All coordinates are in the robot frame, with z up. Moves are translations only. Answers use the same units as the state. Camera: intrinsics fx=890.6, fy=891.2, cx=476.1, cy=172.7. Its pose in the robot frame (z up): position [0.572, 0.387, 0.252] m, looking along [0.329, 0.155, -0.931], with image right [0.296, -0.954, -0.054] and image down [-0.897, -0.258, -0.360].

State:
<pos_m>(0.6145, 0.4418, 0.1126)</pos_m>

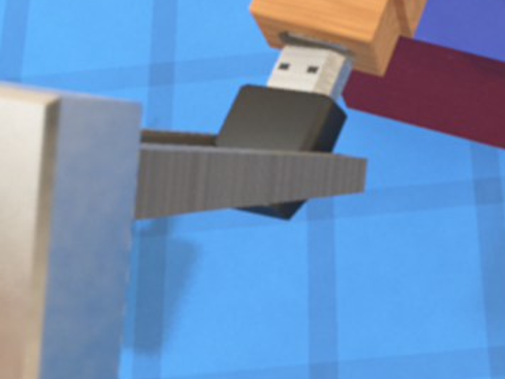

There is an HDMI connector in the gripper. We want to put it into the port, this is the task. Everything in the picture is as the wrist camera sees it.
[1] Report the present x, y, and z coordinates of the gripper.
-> (0.6145, 0.4418, 0.1126)

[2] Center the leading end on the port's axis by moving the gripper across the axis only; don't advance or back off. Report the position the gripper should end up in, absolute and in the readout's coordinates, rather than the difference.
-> (0.6145, 0.4421, 0.1126)
